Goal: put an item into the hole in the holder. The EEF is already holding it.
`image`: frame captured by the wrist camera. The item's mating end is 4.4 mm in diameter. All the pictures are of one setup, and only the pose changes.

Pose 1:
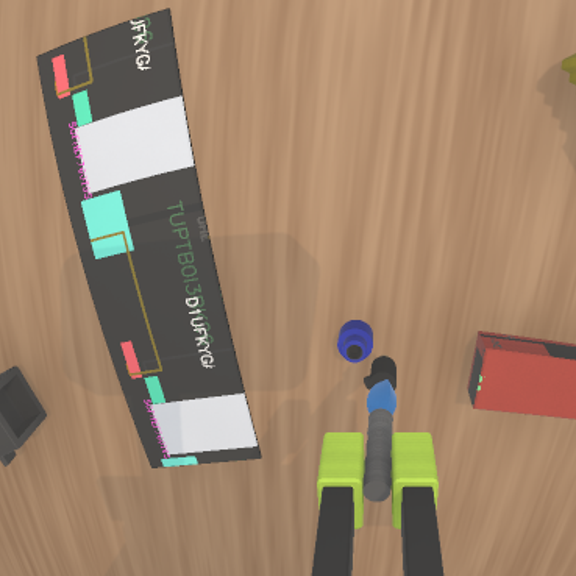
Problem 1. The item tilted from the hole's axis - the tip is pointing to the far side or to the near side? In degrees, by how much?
0 degrees
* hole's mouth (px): (354, 352)
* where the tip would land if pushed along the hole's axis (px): (384, 359)

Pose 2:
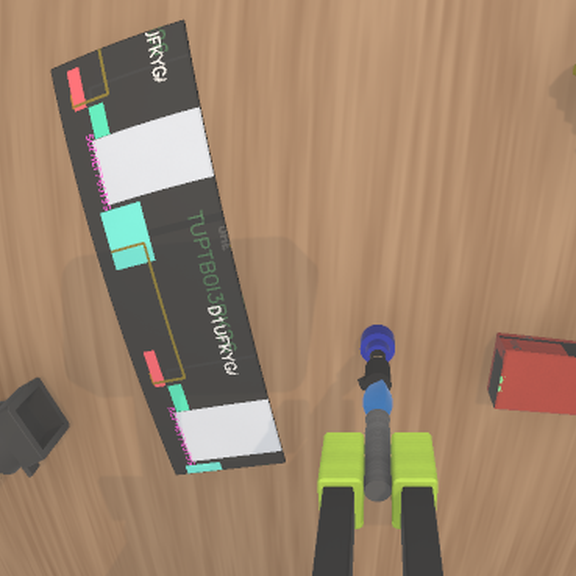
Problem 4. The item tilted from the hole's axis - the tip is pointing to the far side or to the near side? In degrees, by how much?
0 degrees
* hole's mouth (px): (377, 356)
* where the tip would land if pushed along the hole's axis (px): (377, 356)

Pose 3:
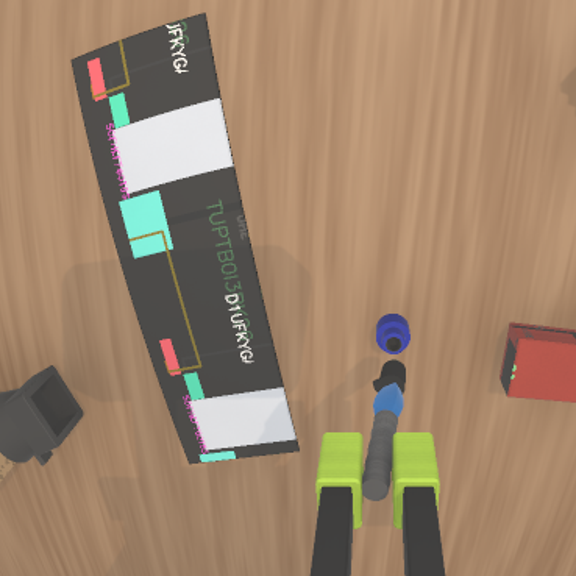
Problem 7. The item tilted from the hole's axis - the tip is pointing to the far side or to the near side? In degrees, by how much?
far side, 1 degree
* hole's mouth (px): (393, 344)
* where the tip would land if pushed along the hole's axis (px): (394, 353)

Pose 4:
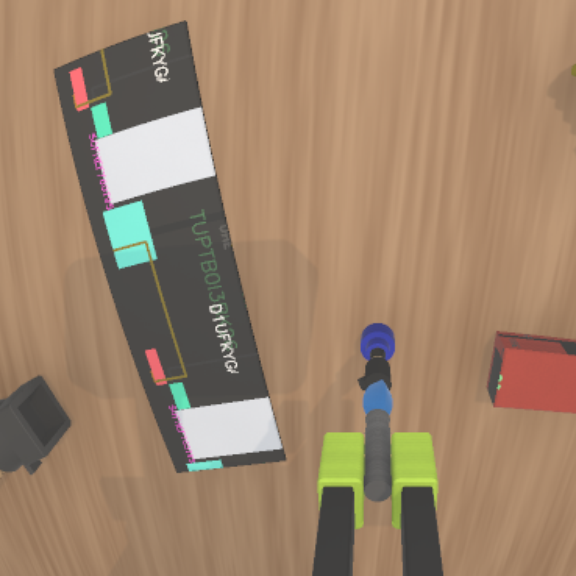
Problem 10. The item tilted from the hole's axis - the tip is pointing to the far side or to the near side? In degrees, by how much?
0 degrees
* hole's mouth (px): (377, 354)
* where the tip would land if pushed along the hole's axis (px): (377, 354)
